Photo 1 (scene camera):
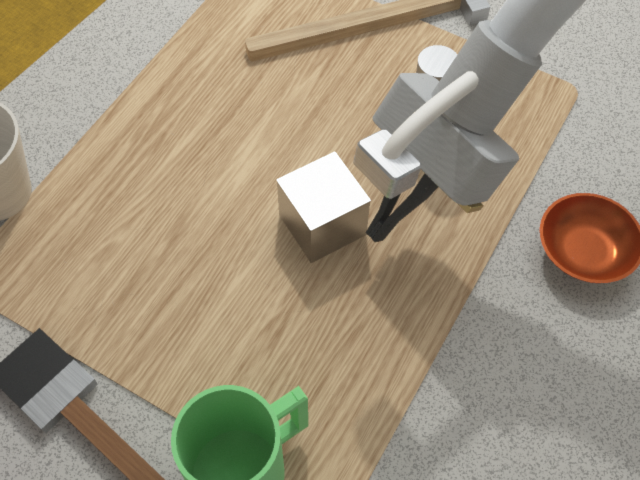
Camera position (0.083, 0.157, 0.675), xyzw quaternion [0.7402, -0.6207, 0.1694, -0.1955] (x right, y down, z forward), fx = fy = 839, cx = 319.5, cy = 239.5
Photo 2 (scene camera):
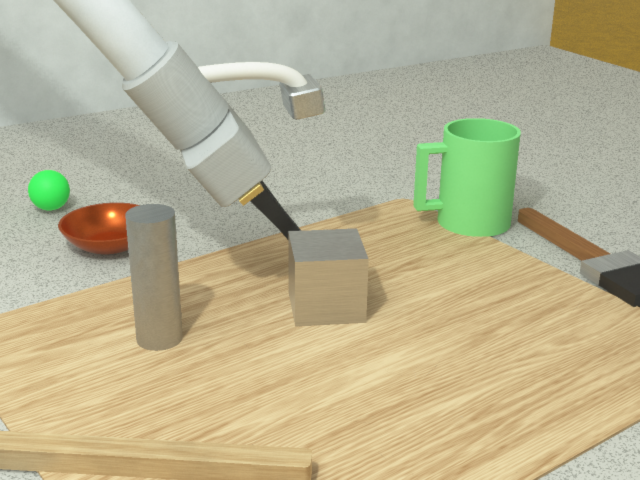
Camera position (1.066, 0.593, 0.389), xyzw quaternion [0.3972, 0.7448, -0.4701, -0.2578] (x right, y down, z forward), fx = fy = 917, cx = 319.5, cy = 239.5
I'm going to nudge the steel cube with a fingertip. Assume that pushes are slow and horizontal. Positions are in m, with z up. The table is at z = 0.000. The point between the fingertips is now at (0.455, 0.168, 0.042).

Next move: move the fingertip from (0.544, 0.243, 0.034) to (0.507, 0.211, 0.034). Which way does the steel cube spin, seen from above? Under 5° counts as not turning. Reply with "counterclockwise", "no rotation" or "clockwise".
clockwise
